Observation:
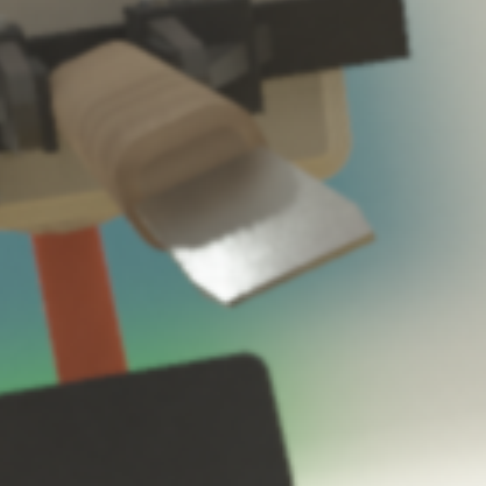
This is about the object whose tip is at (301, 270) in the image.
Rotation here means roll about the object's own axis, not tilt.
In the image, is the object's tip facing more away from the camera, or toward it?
toward
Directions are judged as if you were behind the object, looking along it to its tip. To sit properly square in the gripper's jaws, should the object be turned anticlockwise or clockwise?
anticlockwise
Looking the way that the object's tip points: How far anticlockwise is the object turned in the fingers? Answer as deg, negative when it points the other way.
-16.9
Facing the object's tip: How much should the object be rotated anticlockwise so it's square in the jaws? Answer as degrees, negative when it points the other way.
-16.9
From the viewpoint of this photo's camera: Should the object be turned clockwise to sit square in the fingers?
yes
